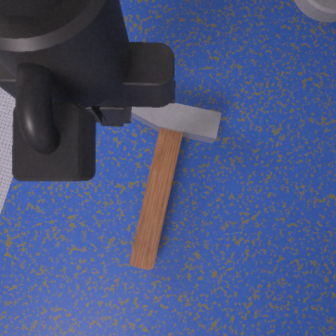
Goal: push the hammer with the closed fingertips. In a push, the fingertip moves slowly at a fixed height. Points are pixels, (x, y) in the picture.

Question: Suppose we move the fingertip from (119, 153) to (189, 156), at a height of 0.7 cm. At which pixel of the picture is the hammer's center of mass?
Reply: (175, 126)

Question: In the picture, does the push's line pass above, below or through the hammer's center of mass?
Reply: Below it

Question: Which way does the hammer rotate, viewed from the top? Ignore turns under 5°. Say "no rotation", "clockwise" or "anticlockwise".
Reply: anticlockwise
